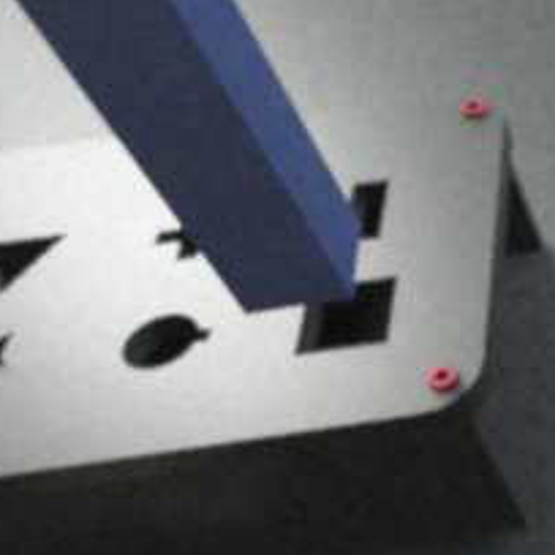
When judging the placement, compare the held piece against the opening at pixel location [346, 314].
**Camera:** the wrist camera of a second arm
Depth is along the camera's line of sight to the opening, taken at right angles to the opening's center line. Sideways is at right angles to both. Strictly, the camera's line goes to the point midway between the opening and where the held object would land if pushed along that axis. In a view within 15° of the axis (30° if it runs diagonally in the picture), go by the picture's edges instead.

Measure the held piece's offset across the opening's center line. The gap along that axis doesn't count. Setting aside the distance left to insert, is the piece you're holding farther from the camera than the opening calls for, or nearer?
Nearer
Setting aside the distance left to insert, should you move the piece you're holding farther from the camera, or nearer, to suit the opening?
Farther
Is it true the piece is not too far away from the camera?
Yes
